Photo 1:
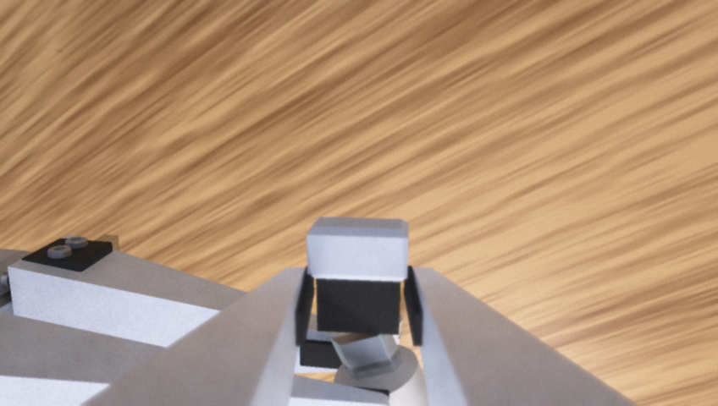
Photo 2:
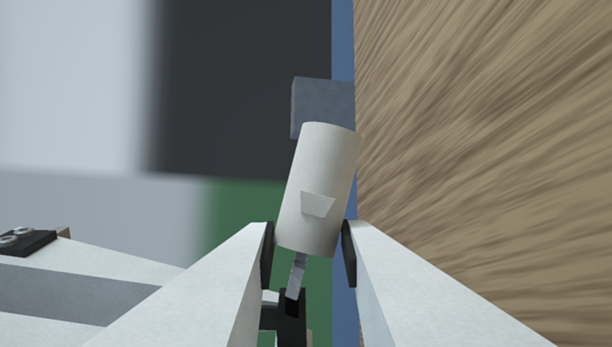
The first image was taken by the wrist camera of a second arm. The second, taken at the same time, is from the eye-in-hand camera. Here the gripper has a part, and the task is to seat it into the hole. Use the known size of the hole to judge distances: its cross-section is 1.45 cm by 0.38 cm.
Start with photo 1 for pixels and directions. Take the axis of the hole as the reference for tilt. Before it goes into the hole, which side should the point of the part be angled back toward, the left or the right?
It should be angled back toward the right.
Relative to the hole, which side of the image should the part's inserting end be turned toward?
Right
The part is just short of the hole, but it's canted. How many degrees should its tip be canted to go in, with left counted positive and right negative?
-19°
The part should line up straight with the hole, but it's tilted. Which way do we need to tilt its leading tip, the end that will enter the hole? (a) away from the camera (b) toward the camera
a
